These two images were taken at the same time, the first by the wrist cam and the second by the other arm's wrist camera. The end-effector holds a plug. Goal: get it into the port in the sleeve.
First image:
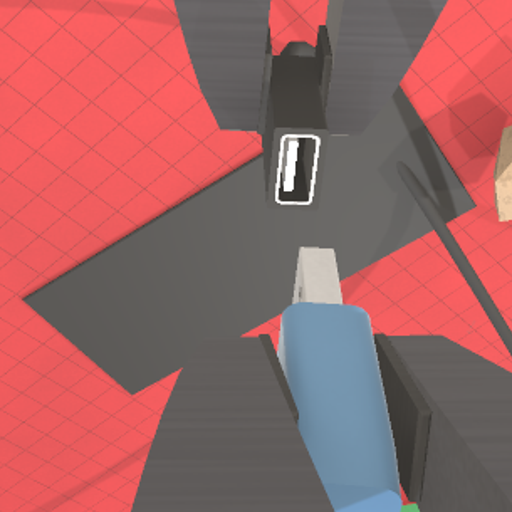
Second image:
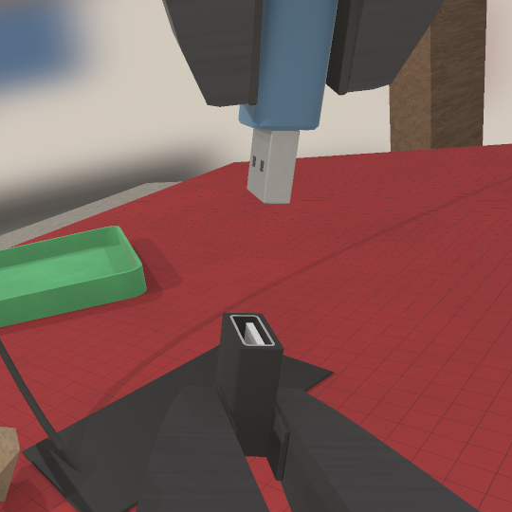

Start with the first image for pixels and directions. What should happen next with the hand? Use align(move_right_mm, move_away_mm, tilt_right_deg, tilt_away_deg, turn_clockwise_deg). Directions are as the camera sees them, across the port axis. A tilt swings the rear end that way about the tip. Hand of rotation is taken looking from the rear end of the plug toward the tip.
align(-0.1, -0.1, 0, 0, 0)
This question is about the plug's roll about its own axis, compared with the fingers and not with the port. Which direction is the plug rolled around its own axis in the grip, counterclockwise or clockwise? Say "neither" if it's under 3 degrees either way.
neither
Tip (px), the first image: (312, 280)
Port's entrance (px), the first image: (296, 170)
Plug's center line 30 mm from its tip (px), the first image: (335, 464)
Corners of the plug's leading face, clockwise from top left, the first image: (299, 245), (334, 247), (324, 314), (291, 312)
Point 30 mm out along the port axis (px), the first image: (313, 299)
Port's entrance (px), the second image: (251, 329)
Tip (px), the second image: (266, 196)
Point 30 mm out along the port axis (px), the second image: (270, 175)
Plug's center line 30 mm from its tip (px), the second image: (290, 6)
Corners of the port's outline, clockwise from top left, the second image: (231, 316), (256, 316), (272, 345), (245, 344)
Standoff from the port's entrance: 26.2 mm
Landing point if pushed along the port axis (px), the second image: (250, 329)
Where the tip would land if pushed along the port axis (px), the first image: (297, 170)
